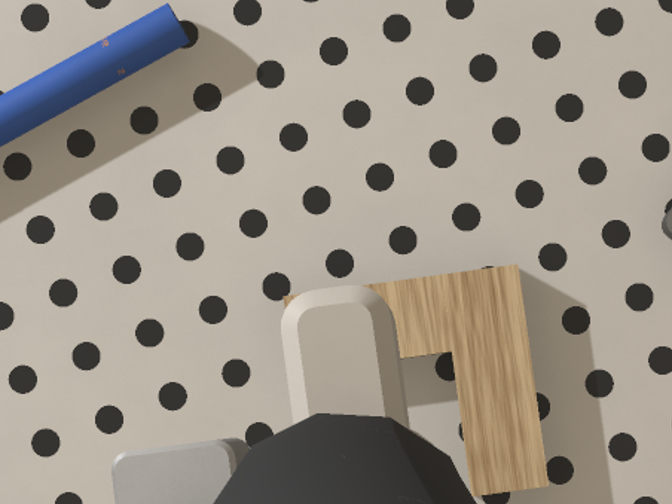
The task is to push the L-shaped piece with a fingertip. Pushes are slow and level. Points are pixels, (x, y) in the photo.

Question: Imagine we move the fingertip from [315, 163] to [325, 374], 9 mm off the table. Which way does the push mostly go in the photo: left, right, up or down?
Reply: down

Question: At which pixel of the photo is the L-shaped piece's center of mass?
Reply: [441, 357]

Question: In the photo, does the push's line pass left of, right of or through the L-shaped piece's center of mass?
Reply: Left of it

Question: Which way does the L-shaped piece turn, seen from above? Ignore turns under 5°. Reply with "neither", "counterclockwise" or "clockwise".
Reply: counterclockwise
